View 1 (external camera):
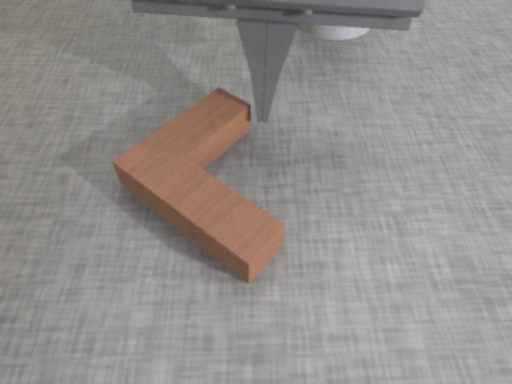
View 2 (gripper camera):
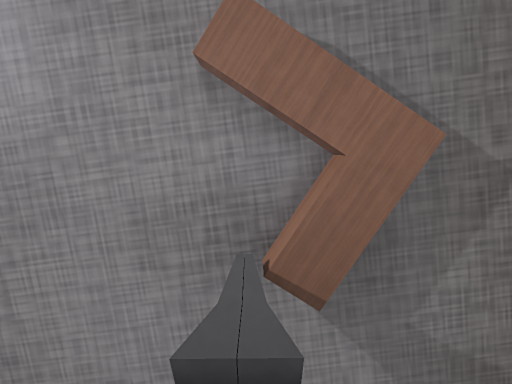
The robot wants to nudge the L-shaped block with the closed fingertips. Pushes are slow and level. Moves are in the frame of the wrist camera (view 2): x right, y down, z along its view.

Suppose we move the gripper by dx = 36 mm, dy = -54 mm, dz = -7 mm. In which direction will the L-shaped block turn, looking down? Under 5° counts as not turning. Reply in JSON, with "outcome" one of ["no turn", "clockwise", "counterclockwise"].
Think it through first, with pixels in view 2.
The push goes from (245, 261) to (348, 110).
In view 2, it goes mostly up.
The center of mass is at (320, 149).
The push's line passes through the center of mass.
Pushing up, through the center of mass, slides it with almost no turn.
Answer: {"outcome": "no turn"}

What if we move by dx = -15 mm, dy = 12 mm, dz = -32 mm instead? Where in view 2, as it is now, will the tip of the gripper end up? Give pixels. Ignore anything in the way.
(185, 332)

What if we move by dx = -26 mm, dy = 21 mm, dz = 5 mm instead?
(177, 314)

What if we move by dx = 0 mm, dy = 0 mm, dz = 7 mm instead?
(245, 257)

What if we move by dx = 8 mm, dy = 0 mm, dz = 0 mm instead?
(267, 261)
